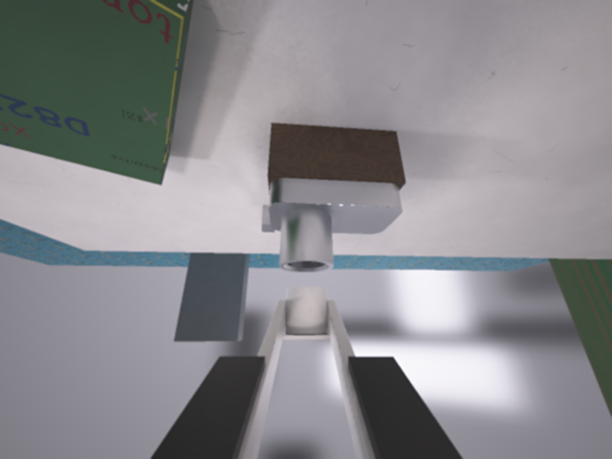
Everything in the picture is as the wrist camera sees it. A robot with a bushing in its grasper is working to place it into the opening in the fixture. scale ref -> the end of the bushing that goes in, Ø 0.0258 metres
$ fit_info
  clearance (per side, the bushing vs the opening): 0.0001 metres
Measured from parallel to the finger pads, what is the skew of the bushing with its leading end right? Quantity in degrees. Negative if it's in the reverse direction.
-0.1

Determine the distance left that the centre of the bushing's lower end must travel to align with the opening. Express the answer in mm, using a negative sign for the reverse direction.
0

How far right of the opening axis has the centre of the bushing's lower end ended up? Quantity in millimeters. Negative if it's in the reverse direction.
0

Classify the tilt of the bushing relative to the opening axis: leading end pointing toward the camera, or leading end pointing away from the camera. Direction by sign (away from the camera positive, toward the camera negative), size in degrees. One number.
0.1

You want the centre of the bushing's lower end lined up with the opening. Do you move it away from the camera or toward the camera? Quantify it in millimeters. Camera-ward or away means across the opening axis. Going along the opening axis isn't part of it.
Can't tell exactly from this view: probably between 7 mm toward and 5 mm away. I'd look again from closer, or from another side.
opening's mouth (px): (306, 266)
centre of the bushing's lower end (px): (306, 289)
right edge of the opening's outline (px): (325, 266)
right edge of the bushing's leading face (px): (326, 289)
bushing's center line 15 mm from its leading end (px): (306, 314)
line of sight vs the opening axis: 76.7 deg
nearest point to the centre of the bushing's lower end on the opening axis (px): (306, 289)
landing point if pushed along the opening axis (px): (306, 266)
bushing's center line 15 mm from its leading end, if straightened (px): (306, 314)
